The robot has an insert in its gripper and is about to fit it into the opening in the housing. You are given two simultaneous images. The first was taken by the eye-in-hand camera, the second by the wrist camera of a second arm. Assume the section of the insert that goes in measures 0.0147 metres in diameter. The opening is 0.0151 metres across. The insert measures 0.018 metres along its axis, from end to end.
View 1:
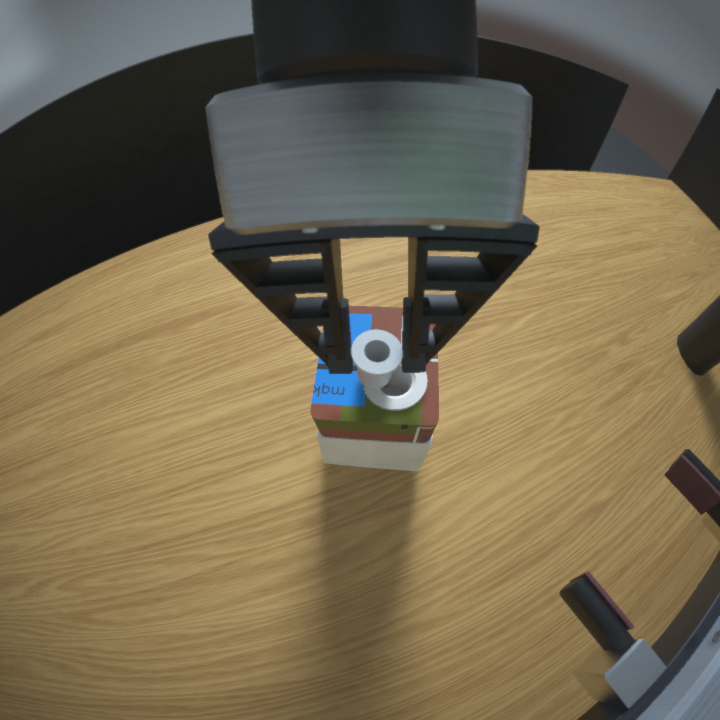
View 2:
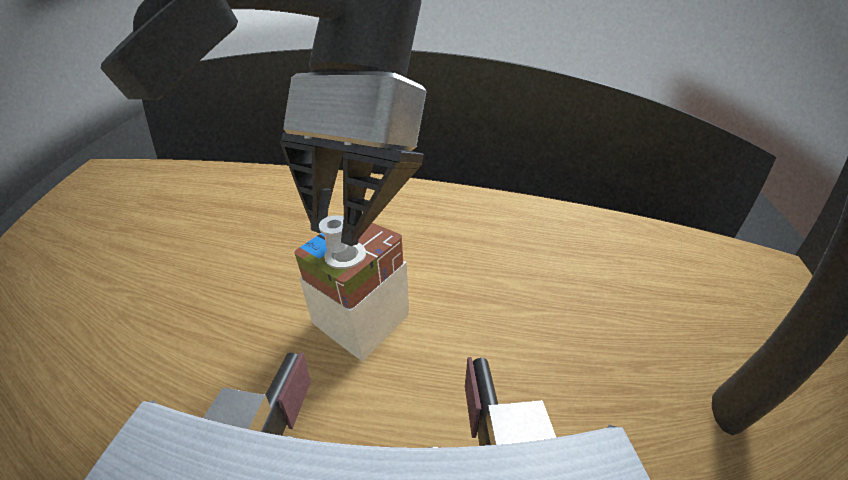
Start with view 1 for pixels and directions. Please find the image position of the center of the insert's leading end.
(374, 373)
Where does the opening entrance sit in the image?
(394, 378)
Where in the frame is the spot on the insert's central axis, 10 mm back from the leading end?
(375, 361)
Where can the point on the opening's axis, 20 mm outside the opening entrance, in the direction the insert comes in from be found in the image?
(396, 355)
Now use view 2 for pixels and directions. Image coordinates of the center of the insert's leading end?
(336, 245)
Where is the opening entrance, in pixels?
(344, 253)
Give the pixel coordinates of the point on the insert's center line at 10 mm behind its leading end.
(335, 234)
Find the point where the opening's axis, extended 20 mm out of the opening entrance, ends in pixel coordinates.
(340, 228)
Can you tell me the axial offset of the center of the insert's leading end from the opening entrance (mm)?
2 mm
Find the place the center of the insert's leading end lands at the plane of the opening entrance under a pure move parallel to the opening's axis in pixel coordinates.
(337, 247)
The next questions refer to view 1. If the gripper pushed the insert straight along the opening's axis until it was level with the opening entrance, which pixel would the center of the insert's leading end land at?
(374, 375)
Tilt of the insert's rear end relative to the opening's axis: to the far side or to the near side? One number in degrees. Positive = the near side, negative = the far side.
0
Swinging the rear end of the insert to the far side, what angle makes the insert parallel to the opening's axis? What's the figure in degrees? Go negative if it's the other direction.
0
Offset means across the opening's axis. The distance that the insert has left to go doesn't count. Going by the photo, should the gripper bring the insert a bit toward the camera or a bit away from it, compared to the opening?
A bit toward the camera, 2 mm.
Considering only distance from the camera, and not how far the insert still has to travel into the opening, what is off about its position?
It is too far from the camera
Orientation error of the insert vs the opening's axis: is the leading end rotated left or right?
Left
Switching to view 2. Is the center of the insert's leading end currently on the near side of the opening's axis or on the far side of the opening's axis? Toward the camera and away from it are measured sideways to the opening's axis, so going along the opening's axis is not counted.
Far side
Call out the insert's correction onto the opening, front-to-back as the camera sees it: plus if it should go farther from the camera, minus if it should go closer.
-8 mm
